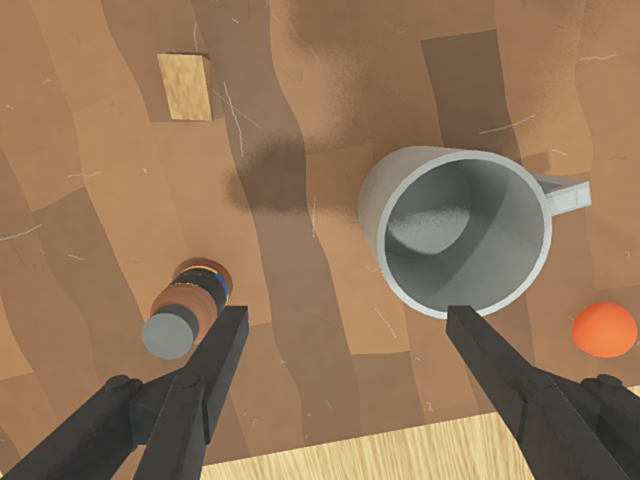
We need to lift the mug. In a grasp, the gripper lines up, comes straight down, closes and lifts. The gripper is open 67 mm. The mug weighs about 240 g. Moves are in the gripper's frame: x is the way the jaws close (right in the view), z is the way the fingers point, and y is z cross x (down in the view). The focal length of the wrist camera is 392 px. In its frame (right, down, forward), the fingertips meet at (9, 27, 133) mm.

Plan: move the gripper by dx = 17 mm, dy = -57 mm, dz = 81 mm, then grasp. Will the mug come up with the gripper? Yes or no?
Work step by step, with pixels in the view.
Open fingertips: (306, 143) and (440, 143)
Their height above the table: 72 mm
Way in: a finger hits the mug at (460, 156).
Answer: No

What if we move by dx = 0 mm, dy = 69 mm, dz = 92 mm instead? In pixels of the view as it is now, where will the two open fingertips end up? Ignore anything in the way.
(279, 354) and (389, 354)

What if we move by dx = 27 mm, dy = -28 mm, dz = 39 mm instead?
(326, 216) and (487, 216)

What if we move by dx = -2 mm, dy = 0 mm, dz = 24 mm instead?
(254, 292) and (422, 292)

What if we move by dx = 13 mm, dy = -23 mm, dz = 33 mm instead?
(293, 230) and (458, 230)
